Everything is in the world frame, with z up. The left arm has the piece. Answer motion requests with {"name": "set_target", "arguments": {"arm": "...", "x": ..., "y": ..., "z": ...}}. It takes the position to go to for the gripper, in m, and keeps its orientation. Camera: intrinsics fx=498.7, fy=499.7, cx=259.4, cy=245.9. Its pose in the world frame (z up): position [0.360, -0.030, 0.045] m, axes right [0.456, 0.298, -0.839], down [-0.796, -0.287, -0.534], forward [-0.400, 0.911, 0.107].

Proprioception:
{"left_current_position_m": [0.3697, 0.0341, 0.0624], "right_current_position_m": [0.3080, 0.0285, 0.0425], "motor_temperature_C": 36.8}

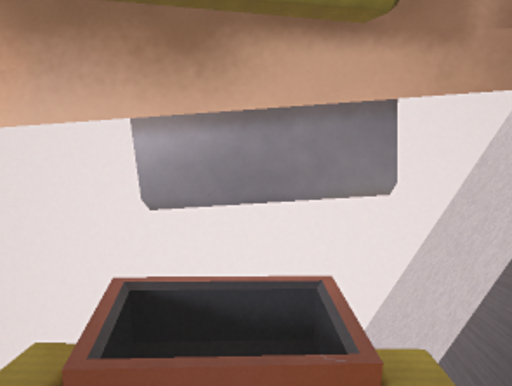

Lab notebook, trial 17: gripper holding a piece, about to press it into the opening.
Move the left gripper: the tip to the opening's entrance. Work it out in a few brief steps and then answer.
Now at [0.3697, 0.0341, 0.0624]
Move by [-0.0175, -0.0022, -0.0032]
x: 0.3697 - 0.0175 = 0.3522
y: 0.0341 - 0.0022 = 0.0319
z: 0.0624 - 0.0032 = 0.0592
=> {"name": "set_target", "arguments": {"arm": "left", "x": 0.3522, "y": 0.0319, "z": 0.0592}}

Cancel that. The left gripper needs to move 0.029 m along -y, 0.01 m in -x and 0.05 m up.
{"name": "set_target", "arguments": {"arm": "left", "x": 0.3597, "y": 0.0051, "z": 0.1124}}
